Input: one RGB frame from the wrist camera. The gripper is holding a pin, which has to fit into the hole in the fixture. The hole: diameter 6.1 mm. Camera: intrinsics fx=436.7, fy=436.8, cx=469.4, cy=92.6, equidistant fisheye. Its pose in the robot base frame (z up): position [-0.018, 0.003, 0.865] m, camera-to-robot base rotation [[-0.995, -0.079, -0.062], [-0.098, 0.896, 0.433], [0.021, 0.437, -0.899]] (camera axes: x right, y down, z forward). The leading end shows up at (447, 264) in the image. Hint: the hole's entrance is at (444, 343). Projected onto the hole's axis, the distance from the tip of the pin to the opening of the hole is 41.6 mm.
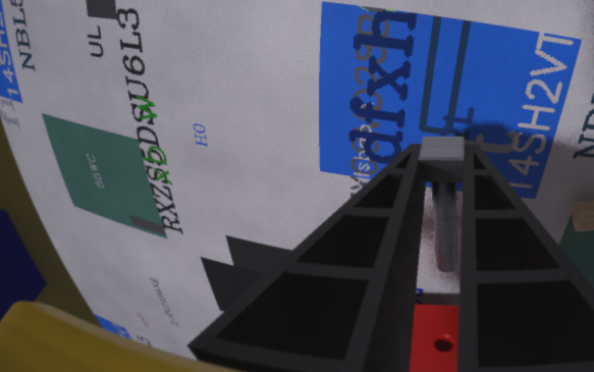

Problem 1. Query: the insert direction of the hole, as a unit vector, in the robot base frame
[-0.06, 1.00, 0.00]

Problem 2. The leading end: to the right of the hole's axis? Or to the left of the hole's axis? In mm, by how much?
right, 0.7 mm

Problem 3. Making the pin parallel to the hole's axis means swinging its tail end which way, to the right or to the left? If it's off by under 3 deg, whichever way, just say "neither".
neither

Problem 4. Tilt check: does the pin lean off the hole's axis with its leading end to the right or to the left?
right

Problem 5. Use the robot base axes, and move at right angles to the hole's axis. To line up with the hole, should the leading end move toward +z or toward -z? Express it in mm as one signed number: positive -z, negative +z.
0.1

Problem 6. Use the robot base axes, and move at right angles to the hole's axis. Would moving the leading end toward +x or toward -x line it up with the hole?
+x

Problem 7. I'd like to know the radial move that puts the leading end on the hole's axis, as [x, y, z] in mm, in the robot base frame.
[0.7, 0.0, -0.1]

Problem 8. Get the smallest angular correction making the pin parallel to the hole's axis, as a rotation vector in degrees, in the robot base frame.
[-2, 0, -2]

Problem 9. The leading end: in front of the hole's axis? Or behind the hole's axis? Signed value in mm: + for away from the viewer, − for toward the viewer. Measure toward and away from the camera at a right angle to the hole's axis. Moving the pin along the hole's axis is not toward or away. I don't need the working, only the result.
-0.1

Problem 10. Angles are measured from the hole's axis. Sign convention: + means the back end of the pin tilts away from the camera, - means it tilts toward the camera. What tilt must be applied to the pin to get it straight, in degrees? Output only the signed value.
-2
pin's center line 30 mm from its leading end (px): (443, 174)
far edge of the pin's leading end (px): (447, 257)
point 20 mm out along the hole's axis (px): (444, 310)
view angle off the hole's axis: 31 deg
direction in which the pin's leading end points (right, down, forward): [0.00, 0.91, 0.41]
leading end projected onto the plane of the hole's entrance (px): (446, 343)
